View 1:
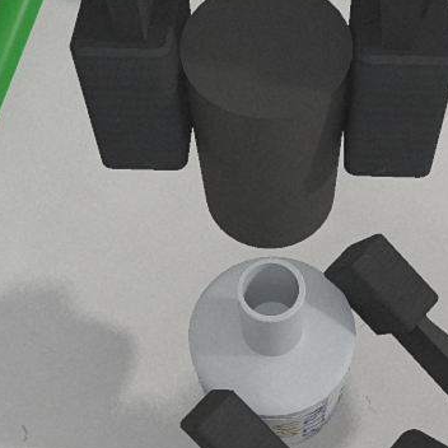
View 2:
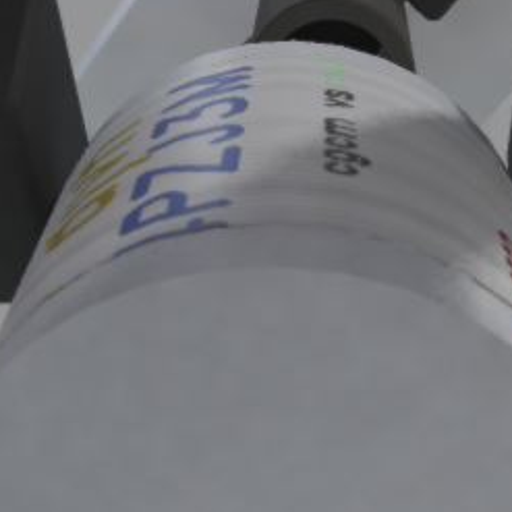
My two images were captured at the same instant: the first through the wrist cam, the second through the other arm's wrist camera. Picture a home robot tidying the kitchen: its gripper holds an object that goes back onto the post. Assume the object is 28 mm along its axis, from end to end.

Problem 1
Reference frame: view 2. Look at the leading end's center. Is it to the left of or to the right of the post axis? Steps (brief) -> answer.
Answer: Leading end at [330, 86], post at [299, 164]
Gap along the axis ≈ 25.3 mm
Pushed straight on, it lands at [331, 187]
Its miss has a component of 31.8 px to the right
Scale that way ≈ 12.84 px/mm
Offset = 31.8 / 12.84 = 2.5 mm
Answer: right
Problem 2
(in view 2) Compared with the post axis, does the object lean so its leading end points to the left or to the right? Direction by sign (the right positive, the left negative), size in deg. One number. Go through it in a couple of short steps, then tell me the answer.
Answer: Leading end at [330, 86]
20 mm back along its center line: [331, 29]
If it were straight, that would be at [330, 28]
The difference has a component of 1.1 px to the right
At about 9.29 px/mm, that's 1.1 / 9.29 = 0.1 mm
Its back end leans asin(0.1 / 20) = 0° that way
Answer: 0
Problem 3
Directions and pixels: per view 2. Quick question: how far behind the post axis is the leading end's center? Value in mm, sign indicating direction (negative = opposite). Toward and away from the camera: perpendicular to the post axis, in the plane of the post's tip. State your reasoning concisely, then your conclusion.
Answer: View 2: leading end at [330, 86], post at [299, 164]
View 1: leading end at [270, 191], post at [270, 289]
Let g be the gap along the axis, d the offset away from view 2's camera, and s the offset to the right in view 2
s ≈ 2.5 mm
In view 2 it looks 7.3 mm out along the axis: 0.35 g - 0.94 d + 0.03 s = 7.3
In view 1 it looks 12.3 mm out along the axis: 0.38 g + 0.62 d + 0.69 s = 12.3
Solving: g = 25.1 mm, d = 1.7 mm
Answer: +1.7
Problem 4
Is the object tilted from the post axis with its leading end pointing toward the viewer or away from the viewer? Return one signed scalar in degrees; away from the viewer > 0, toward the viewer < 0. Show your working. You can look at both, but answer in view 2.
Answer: Leading end at [330, 86]
20 mm back along its center line: [331, 29]
If it were straight, that would be at [330, 28]
The difference has a component of 0.8 px away from the viewer
At about 9.54 px/mm, that's 0.8 / 9.54 = 0.1 mm
Its back end leans asin(0.1 / 20) = 0° that way
Answer: 0
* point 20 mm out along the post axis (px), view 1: [268, 231]
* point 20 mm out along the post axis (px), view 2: [304, 84]
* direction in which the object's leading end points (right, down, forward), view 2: [0.00, 0.57, -0.82]
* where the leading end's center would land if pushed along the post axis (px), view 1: [272, 271]
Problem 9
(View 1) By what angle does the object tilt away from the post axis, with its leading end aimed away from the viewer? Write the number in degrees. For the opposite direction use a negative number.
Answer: 0
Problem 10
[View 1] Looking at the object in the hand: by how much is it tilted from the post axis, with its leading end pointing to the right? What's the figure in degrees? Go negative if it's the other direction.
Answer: 0
